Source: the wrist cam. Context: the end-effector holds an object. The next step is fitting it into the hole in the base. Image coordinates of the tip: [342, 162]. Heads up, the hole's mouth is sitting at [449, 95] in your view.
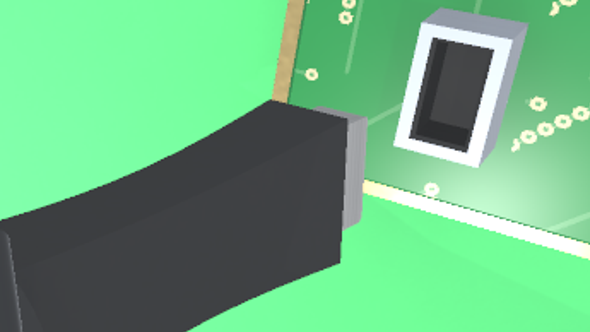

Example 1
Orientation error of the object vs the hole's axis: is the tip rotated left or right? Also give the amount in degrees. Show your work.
Tip at [342, 162]
30 mm back along its center line: [135, 263]
If it were straight, that would be at [211, 283]
The difference has a component of 85.5 px left
At about 11.53 px/mm, that's 85.5 / 11.53 = 7.4 mm
Its back end leans asin(7.4 / 30) = 14° that way, so its tip points right
So: Right, 14°
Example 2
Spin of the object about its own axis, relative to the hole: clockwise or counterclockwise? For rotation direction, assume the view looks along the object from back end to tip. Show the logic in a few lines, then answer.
Across its tip, its midline runs from [340, 210] to [345, 112]
Matched to the hole, that would run from [334, 208] to [351, 114]
So it's rolled about 7° counterclockwise
So: Counterclockwise
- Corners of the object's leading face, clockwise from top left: [324, 106], [367, 117], [361, 217], [319, 203]
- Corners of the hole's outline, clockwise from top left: [436, 41], [488, 52], [463, 148], [413, 135]
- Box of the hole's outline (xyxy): [413, 41, 488, 148]
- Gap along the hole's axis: 25.5 mm
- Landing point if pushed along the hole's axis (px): [421, 89]
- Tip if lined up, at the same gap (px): [373, 171]
